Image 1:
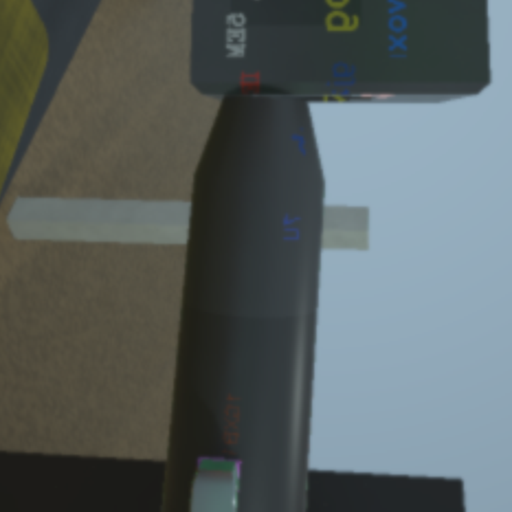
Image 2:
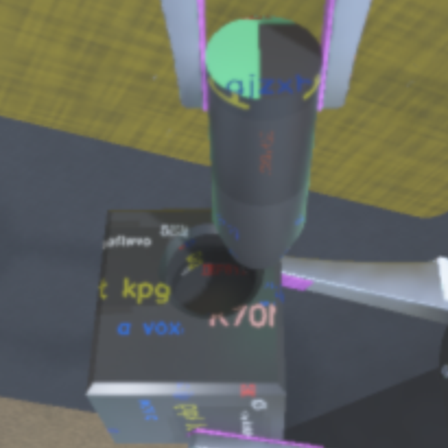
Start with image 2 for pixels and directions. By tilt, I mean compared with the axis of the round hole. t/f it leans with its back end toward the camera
false

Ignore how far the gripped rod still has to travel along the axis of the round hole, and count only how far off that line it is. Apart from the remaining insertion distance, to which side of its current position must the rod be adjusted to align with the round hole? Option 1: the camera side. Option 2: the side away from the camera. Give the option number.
1

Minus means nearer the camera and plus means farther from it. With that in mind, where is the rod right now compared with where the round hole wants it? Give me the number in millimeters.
+6.3 mm

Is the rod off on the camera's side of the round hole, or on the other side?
the other side

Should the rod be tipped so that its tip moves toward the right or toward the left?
Its tip should move toward the right.

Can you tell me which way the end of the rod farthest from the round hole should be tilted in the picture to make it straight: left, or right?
Left

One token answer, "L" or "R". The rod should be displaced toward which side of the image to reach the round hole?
L

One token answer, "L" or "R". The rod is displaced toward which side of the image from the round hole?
R
